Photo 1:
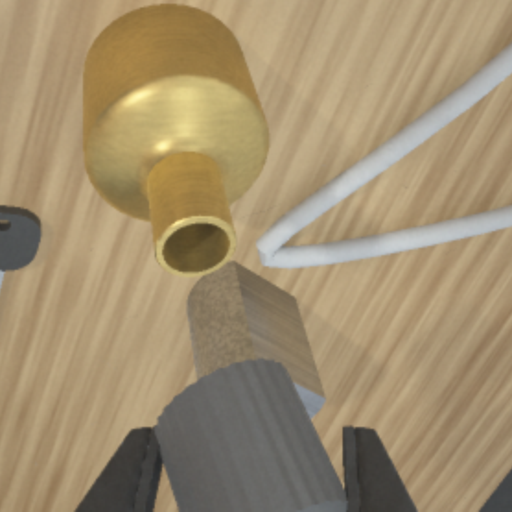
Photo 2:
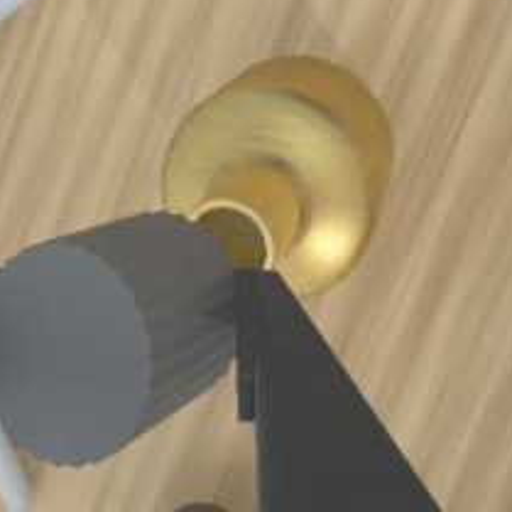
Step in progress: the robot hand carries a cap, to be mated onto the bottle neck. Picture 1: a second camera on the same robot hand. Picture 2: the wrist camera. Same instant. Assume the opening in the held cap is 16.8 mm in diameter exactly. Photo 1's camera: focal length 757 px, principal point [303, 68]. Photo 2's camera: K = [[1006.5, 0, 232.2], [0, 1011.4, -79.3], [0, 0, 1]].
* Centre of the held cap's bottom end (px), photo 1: [223, 404]
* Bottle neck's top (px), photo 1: [196, 248]
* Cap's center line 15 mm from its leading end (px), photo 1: [260, 498]
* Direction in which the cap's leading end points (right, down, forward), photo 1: [-0.43, -0.59, 0.68]
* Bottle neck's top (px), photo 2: [226, 248]
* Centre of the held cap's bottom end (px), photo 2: [164, 303]
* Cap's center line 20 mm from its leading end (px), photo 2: [70, 347]
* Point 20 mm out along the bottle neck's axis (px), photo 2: [188, 299]
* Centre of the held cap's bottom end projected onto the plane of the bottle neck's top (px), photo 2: [225, 225]
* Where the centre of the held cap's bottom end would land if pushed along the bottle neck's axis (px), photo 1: [198, 261]
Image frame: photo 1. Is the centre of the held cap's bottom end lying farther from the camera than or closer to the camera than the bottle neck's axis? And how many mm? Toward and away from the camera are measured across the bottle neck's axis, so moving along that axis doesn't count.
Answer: Farther, 3.6 mm
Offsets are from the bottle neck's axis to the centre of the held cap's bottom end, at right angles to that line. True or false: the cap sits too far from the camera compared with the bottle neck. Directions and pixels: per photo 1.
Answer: True
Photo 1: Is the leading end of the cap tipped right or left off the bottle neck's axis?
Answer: Left
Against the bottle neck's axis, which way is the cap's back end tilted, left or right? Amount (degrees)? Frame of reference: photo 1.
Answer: Right, 11.1°
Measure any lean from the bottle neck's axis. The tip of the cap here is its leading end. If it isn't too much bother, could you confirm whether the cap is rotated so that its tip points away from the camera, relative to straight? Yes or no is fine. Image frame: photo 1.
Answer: No
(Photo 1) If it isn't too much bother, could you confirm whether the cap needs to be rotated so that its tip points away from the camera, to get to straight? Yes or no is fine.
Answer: Yes
